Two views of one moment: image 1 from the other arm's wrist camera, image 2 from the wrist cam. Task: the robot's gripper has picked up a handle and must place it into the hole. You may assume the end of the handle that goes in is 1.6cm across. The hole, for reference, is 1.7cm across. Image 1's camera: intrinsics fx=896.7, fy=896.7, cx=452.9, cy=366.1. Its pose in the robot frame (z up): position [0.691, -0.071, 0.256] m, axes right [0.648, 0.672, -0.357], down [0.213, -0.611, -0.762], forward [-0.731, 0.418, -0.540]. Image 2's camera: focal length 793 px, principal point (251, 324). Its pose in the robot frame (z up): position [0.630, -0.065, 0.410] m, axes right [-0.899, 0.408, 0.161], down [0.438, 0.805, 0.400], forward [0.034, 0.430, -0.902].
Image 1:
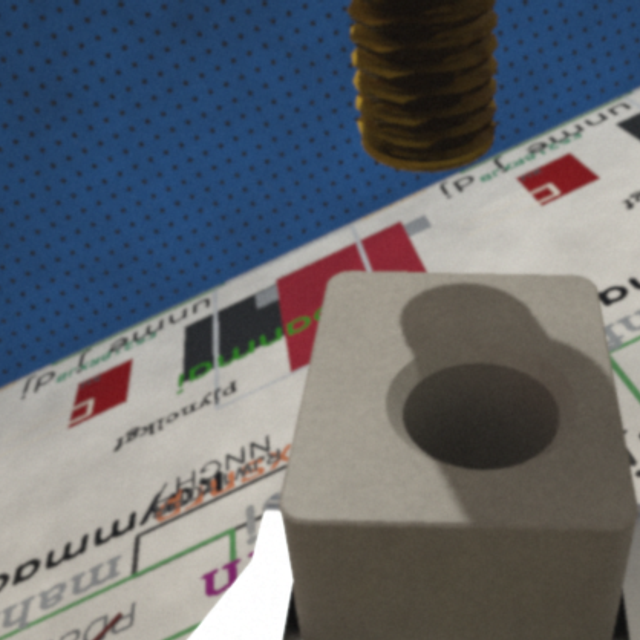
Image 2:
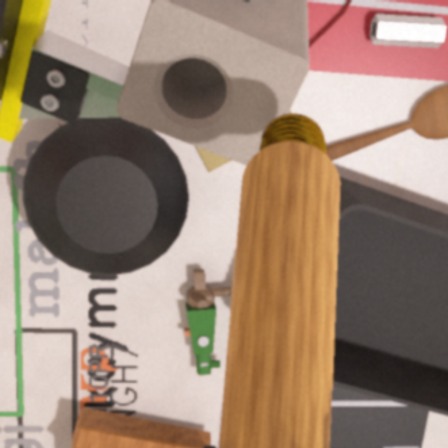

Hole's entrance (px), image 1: (481, 400)
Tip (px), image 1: (428, 140)
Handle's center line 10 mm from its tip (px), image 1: (424, 56)
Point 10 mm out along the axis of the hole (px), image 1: (484, 326)
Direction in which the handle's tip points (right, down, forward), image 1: [0.02, 0.74, 0.67]
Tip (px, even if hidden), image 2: (293, 141)
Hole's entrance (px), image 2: (193, 92)
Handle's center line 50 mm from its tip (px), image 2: (285, 262)
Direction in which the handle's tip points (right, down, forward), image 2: [0.07, -0.64, 0.76]
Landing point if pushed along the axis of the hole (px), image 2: (293, 107)
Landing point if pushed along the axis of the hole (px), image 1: (429, 269)
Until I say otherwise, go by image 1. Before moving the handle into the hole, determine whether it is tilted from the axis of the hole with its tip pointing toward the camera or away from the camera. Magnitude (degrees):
Away, 2.4°
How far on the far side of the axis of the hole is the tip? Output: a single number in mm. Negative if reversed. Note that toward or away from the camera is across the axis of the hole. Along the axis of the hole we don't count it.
+25
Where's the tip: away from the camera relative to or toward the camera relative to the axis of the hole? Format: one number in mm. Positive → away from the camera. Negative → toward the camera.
+25
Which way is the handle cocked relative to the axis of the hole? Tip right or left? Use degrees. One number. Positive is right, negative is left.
+1.5
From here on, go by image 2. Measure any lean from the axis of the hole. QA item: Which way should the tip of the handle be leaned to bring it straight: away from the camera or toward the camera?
The tip should be leaned 2.1° toward the camera.
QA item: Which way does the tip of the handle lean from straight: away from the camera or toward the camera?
The tip leans 2.1° away from the camera.
